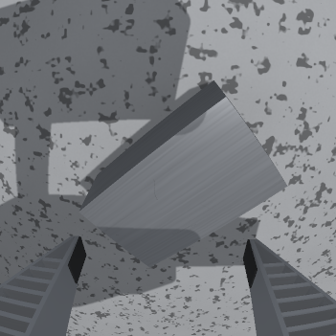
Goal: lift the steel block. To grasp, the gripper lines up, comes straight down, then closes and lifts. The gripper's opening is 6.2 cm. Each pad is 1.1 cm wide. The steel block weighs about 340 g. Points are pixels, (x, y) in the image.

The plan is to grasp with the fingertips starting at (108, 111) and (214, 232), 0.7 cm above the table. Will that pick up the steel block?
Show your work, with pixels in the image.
Way in: clear.
The fingers overlap it by 1.6 cm from their tips.
Width at the pads: 3.2 cm
Once gripped, the pads press on it head-on.
Weight: about 340 g
Center of mass: (179, 179), 0.5 cm horizontally from the middle of where it's gripped
The pads can hold that.
Answer: Yes.
